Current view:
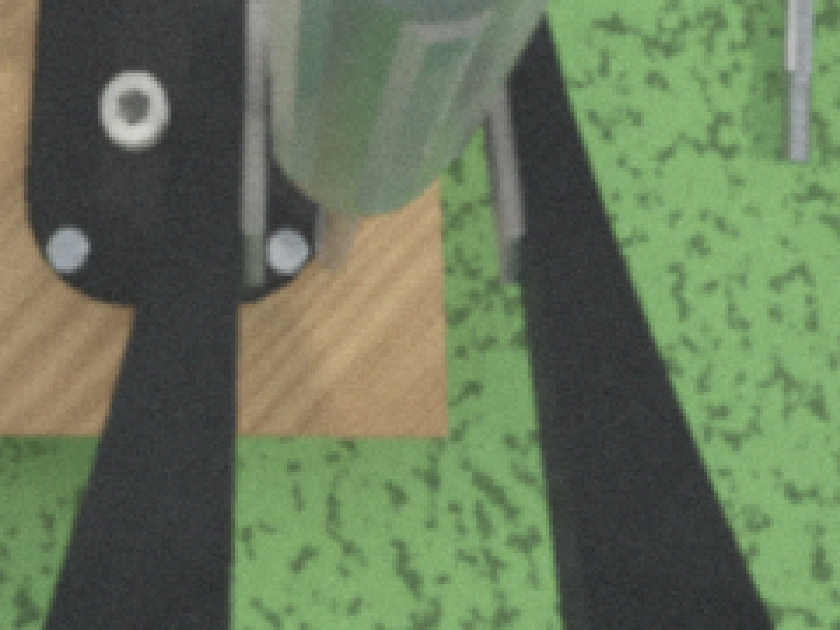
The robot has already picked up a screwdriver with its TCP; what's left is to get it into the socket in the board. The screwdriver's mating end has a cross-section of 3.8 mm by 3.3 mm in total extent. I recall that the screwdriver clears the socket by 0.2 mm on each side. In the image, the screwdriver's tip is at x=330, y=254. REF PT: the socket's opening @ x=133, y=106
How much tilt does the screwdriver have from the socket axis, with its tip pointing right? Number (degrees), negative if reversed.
0

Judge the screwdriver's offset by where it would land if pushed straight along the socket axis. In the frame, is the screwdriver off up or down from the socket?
down

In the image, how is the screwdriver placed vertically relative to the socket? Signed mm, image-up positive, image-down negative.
-15.0 mm

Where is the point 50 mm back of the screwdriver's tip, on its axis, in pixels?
x=344, y=191

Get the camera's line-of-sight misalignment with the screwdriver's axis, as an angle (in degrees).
6 degrees

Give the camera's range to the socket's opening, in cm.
22.5 cm

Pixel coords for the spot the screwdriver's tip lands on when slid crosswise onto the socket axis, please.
x=132, y=103

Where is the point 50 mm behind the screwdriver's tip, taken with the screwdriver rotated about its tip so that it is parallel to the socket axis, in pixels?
x=346, y=190

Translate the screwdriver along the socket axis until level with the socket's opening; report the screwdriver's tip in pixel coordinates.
x=329, y=256

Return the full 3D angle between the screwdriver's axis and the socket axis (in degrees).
0 degrees
